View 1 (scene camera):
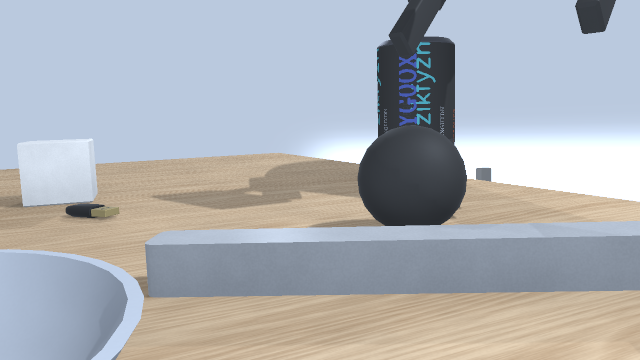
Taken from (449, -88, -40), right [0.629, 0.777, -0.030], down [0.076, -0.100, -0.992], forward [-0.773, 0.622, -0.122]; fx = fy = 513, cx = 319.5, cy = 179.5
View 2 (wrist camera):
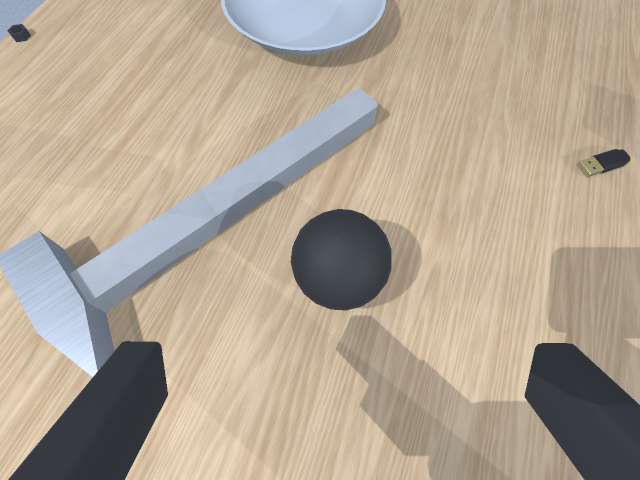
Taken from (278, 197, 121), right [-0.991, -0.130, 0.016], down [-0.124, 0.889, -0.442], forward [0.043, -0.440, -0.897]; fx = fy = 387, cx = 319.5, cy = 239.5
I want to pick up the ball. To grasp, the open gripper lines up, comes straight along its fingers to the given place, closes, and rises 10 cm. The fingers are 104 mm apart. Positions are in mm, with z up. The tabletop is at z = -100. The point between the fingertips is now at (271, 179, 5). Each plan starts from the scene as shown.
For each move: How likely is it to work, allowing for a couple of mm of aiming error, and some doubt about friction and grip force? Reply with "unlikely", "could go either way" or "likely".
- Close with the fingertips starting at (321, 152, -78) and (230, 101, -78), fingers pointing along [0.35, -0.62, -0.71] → likely
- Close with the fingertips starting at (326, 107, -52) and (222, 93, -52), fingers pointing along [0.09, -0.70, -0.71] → unlikely
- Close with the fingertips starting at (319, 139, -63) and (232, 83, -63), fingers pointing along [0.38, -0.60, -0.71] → likely
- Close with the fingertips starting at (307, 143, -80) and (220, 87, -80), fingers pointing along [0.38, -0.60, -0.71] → likely
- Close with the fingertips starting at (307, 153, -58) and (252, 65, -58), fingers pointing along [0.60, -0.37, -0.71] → could go either way
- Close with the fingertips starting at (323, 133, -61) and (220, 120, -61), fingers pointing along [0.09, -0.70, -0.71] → unlikely
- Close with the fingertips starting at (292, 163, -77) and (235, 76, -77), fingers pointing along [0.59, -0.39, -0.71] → likely
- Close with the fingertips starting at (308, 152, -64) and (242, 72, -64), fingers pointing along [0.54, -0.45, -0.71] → likely
